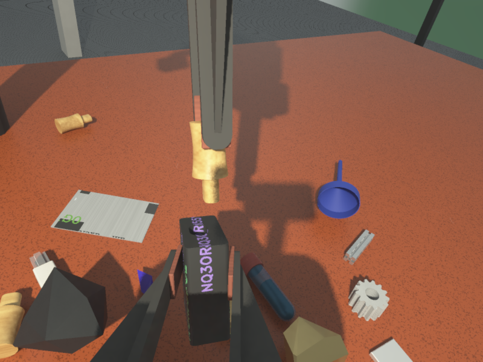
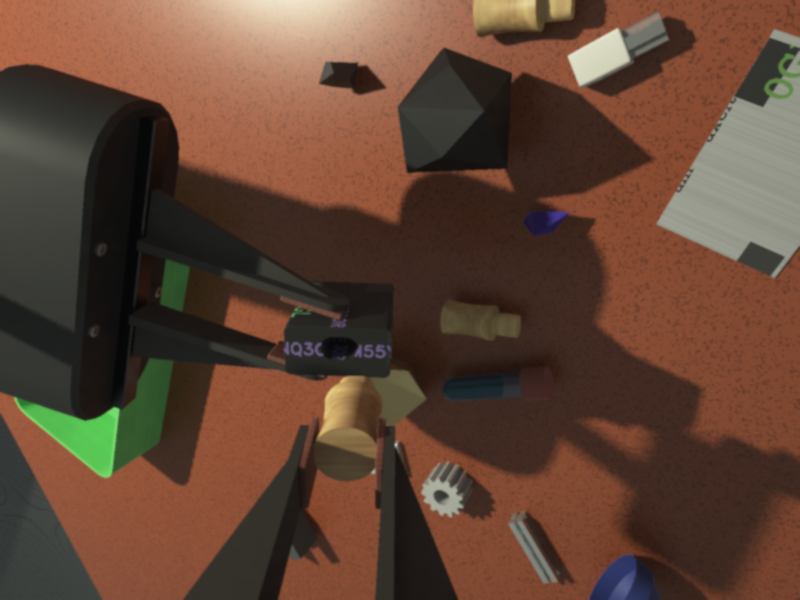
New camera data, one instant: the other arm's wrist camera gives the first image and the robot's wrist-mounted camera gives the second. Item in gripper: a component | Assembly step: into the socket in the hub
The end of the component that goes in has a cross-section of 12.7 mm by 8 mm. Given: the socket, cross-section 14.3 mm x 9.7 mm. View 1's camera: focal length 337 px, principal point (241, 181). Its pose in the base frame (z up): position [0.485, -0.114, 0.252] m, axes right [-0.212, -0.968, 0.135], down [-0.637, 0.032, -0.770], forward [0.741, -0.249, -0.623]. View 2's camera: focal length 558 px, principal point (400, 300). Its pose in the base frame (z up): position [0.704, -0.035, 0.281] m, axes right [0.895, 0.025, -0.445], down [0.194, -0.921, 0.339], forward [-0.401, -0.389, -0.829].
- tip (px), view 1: (211, 199)
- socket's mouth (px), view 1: (198, 229)
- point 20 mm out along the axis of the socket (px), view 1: (196, 192)
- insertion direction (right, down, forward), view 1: [0.01, 0.97, 0.25]
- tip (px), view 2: (357, 385)
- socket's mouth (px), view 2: (339, 348)
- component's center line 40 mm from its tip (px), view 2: (346, 452)
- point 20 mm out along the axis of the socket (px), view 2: (332, 373)
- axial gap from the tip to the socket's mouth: 13 mm
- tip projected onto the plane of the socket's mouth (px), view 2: (359, 368)
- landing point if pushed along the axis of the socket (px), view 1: (211, 222)
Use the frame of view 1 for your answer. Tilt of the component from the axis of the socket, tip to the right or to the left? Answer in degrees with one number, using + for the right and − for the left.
0
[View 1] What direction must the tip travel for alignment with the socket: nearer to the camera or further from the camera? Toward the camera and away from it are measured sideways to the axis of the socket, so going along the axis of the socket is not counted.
nearer
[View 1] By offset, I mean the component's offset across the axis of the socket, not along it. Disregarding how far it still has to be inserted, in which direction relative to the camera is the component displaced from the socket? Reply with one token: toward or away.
away
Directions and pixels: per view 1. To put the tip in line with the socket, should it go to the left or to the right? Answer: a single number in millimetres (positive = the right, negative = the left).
-7
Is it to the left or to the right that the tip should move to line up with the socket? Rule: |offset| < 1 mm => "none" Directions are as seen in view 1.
left
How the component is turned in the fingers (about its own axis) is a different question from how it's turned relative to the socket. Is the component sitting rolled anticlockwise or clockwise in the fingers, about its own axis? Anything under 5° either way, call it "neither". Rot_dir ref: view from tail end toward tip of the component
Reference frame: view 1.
neither
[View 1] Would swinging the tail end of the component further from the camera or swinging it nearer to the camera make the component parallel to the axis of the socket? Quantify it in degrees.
0°
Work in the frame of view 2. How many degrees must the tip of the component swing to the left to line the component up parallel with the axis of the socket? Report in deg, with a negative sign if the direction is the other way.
0
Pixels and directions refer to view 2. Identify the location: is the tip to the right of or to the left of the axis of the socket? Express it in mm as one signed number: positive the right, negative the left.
+9
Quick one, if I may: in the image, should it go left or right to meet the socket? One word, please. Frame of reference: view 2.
left
